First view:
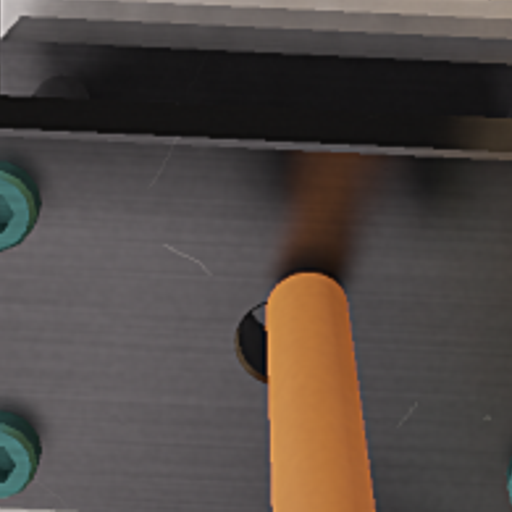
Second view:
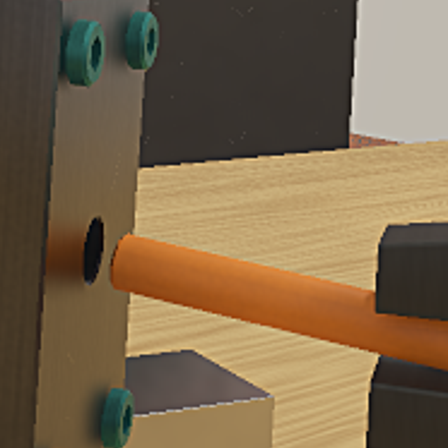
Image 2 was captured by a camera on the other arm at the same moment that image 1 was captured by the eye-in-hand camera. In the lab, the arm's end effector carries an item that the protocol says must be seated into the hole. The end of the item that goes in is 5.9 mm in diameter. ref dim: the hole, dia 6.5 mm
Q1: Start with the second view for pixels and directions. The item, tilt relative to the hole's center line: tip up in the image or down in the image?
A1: up

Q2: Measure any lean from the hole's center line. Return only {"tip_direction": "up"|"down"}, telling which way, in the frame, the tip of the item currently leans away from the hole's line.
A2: {"tip_direction": "up"}

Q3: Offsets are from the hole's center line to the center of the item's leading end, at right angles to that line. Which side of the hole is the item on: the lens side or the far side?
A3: the far side

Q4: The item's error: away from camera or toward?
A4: Away from the camera.

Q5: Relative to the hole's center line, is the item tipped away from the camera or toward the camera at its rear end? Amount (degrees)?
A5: toward, 3 degrees
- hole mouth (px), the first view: (282, 343)
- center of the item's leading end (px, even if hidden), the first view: (306, 305)
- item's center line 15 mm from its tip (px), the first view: (318, 446)
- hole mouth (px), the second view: (93, 250)
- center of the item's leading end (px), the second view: (118, 260)
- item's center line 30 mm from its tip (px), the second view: (397, 327)
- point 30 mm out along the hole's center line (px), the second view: (384, 283)
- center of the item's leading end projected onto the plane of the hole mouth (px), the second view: (104, 259)
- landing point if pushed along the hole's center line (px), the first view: (307, 294)

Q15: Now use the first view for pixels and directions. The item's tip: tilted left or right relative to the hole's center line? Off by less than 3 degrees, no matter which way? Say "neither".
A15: left

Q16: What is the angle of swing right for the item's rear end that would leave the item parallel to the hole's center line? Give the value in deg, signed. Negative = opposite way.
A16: -6
